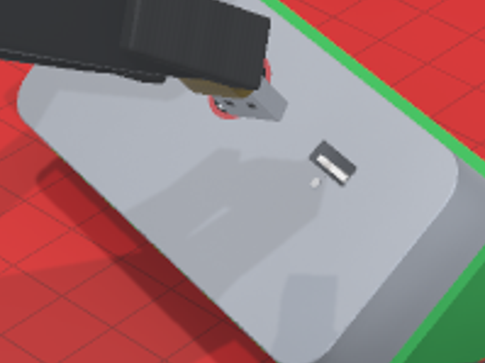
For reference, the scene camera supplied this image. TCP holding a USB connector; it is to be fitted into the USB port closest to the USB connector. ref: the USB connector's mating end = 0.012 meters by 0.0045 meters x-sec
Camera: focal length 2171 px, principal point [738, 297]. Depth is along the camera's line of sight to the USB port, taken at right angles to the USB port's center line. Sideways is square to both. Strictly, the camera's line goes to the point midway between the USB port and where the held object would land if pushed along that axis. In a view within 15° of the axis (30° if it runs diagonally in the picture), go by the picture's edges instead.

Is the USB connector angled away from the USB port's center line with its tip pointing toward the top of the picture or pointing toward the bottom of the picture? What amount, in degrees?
6° down

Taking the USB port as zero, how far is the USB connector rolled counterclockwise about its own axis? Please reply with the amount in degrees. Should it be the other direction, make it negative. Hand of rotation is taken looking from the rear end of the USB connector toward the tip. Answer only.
+26

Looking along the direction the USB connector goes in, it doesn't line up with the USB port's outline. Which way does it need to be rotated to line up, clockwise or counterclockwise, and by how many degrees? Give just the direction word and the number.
clockwise 26

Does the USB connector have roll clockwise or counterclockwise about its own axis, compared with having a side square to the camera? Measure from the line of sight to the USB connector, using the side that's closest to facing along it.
counterclockwise

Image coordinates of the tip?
[260, 109]

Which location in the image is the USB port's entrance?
[332, 163]

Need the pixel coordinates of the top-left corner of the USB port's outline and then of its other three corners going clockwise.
[323, 139], [358, 168], [342, 187], [307, 158]

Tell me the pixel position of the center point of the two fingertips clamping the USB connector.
[205, 51]

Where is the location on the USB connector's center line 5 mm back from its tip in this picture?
[246, 96]

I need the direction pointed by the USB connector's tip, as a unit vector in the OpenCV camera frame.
[0.33, 0.43, 0.84]

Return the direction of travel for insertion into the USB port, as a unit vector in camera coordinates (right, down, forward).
[0.41, 0.37, 0.83]

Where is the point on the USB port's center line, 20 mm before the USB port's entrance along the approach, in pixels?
[274, 119]

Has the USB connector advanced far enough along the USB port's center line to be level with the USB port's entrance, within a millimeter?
no

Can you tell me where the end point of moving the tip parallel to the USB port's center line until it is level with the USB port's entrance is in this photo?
[330, 160]

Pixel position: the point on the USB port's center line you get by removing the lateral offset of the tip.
[262, 111]

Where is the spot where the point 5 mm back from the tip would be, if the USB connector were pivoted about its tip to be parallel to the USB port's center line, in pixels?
[244, 97]
